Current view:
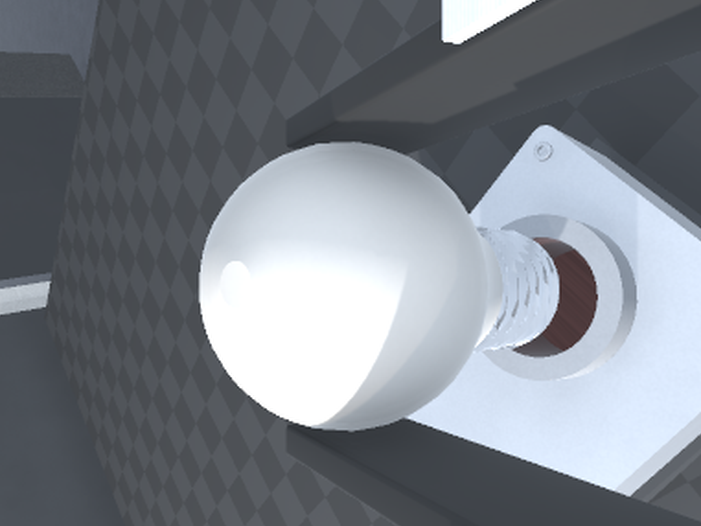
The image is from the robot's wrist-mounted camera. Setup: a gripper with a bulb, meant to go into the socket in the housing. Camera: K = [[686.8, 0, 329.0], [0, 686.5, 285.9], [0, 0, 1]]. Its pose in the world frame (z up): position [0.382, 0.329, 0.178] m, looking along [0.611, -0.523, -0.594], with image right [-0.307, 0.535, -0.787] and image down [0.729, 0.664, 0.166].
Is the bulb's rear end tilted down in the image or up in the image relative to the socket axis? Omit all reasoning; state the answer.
down
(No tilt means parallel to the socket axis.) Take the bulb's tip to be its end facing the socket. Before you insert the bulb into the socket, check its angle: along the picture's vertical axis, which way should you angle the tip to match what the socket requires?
Down
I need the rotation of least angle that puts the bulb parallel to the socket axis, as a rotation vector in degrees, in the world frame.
[1, -2, 0]
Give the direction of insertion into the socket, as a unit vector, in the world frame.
[0.30, 0.00, -0.96]
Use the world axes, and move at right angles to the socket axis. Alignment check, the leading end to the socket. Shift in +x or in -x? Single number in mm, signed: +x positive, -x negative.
-1.7
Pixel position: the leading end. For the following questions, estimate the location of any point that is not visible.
[505, 289]
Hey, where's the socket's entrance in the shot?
[537, 297]
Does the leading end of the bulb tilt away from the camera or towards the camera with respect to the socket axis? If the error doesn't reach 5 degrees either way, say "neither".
neither
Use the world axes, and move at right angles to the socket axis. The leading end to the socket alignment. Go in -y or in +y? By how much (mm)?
+y, 3.9 mm
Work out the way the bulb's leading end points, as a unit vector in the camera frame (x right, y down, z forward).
[0.67, 0.01, 0.74]
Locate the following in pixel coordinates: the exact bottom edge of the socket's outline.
[530, 356]
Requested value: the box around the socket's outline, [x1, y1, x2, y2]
[483, 237, 597, 356]
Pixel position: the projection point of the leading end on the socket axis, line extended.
[523, 295]
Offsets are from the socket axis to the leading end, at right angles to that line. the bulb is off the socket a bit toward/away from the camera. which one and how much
away, 4.2 mm
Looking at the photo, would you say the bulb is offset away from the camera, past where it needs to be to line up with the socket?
Yes
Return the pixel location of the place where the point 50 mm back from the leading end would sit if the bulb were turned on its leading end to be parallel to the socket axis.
[363, 273]
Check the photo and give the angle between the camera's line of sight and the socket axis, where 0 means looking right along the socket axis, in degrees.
25 degrees
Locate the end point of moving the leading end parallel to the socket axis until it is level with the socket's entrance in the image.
[519, 291]
